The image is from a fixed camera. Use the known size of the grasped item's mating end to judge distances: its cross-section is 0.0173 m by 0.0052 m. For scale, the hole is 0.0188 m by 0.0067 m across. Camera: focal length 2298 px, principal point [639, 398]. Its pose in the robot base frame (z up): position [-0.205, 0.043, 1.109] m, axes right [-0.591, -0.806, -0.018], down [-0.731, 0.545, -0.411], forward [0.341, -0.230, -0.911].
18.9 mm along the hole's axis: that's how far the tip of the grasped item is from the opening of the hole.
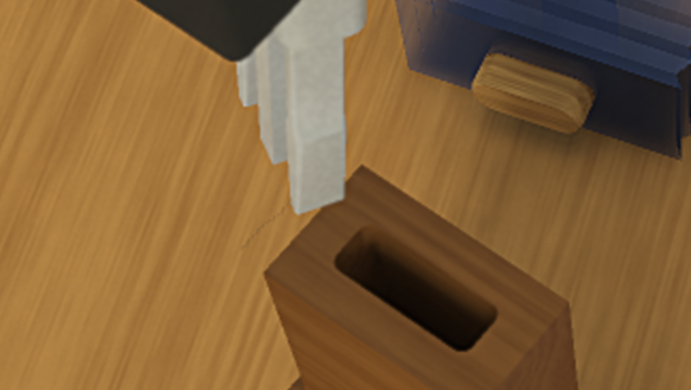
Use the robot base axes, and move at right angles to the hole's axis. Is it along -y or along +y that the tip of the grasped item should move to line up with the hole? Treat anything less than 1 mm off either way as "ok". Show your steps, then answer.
Move right ≈ 8.5 mm, along [-0.34, -0.94, 0.00]
Move to the far side ≈ -9.2 mm, along [0.94, -0.34, 0.00]
y: 8.5 × -0.94 + -9.2 × -0.34 = -4.9 mm
So: -y
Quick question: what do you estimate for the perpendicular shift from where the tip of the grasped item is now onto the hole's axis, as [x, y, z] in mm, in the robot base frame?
[-11.5, -4.9, 0.0]
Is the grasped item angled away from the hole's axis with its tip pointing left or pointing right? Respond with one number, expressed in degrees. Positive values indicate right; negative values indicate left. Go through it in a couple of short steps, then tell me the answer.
Tip at [291, 146]
10 mm back along its center line: [289, 88]
If it were straight, that would be at [275, 93]
The difference has a component of 14.8 px right
At about 10.39 px/mm, that's 14.8 / 10.39 = 1.4 mm
Its rear end leans asin(1.4 / 10) = 8° that way, so its tip points left
So: -8
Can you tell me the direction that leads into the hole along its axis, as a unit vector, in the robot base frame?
[0.00, 0.00, -1.00]
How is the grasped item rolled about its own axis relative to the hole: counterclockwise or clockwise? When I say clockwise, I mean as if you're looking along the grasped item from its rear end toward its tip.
Clockwise
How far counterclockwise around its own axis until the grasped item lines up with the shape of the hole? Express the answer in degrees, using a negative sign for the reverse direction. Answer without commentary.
+27
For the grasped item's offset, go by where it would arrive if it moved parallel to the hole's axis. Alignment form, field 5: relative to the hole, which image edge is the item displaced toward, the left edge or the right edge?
Left edge
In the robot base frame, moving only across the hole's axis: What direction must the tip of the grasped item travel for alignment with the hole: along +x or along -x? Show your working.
Move right ≈ 8.5 mm, along [-0.34, -0.94, 0.00]
Move to the far side ≈ -9.2 mm, along [0.94, -0.34, 0.00]
x: 8.5 × -0.34 + -9.2 × 0.94 = -11.5 mm
So: -x
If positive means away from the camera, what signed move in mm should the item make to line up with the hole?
-9.2 mm
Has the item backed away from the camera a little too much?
Yes
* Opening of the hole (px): [415, 287]
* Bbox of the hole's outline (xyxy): [328, 219, 503, 357]
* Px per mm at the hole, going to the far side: 8.3
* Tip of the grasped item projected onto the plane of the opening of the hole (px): [318, 235]
